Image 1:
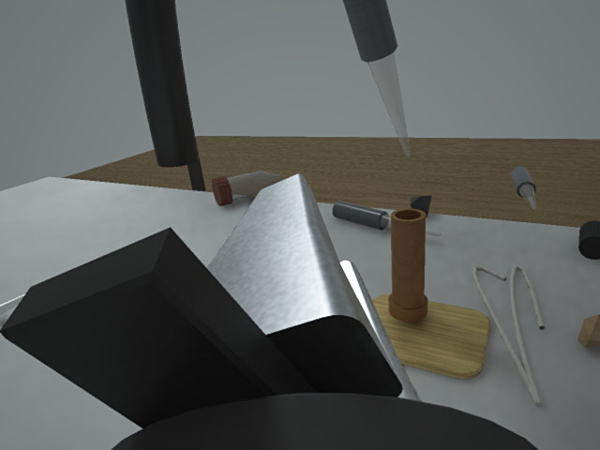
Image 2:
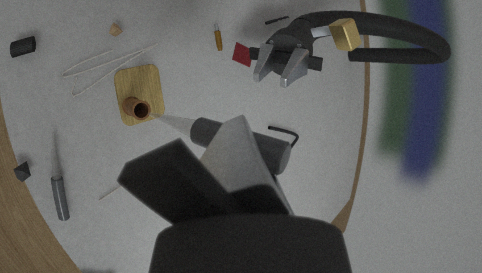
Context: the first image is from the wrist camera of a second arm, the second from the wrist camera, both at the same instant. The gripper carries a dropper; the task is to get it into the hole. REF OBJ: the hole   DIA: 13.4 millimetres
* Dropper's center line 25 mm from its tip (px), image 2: (170, 120)
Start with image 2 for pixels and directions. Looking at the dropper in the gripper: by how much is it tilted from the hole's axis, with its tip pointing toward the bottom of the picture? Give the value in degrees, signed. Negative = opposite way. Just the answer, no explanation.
-7
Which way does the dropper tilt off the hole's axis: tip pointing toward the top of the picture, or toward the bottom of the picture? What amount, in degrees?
7° up
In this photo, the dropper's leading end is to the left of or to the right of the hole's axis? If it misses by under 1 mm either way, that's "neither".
neither
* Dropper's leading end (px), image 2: (149, 113)
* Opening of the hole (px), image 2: (141, 110)
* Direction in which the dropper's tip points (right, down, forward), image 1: [0.38, 0.77, 0.52]
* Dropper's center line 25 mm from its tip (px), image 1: (395, 109)
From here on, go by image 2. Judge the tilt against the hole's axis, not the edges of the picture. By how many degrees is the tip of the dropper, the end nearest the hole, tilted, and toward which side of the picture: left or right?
18° to the left
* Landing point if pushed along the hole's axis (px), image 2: (141, 110)
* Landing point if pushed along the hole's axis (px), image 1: (408, 214)
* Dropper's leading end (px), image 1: (408, 156)
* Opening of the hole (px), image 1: (408, 214)
